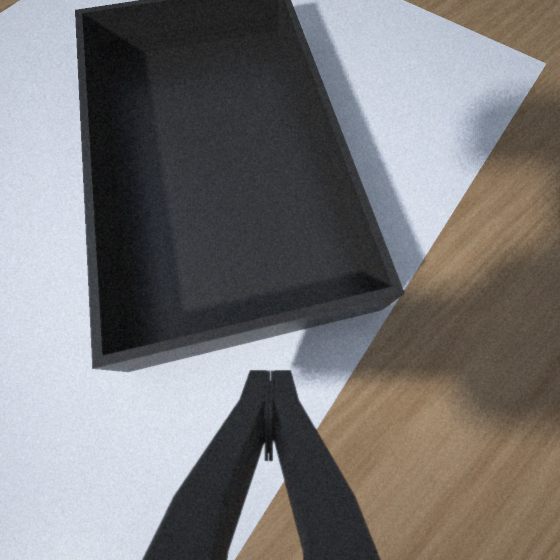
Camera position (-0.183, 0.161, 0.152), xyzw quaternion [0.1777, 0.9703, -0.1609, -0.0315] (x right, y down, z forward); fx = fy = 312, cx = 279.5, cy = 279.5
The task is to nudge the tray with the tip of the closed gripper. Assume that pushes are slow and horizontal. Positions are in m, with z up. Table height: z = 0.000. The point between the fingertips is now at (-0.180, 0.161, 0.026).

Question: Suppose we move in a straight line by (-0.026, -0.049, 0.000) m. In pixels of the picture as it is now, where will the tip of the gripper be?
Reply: (288, 257)

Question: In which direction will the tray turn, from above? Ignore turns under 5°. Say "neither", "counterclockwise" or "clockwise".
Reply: counterclockwise
